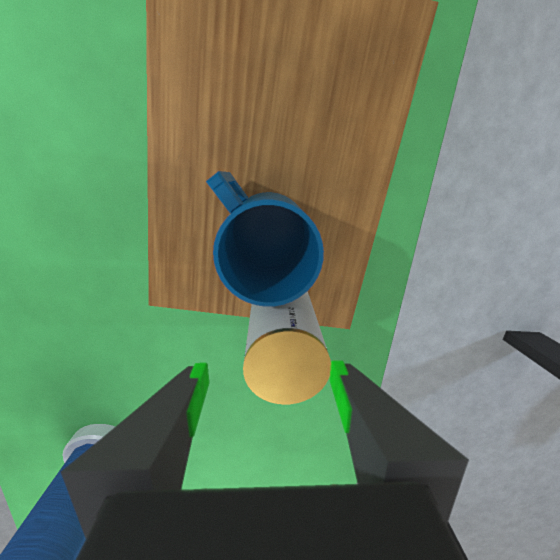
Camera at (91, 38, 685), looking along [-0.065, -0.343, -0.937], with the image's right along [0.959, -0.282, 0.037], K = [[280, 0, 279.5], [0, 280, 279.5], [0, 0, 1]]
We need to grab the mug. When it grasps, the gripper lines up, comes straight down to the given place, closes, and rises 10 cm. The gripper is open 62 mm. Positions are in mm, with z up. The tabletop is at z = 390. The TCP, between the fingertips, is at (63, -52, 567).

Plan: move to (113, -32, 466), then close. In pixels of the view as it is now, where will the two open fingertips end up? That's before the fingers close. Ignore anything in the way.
(282, 255) and (357, 255)

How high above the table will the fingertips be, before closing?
76 mm

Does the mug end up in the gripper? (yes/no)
yes

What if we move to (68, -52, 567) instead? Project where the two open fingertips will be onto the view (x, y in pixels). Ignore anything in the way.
(217, 370) and (339, 368)

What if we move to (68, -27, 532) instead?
(212, 298) and (317, 298)

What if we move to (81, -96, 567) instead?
(267, 426) and (377, 424)
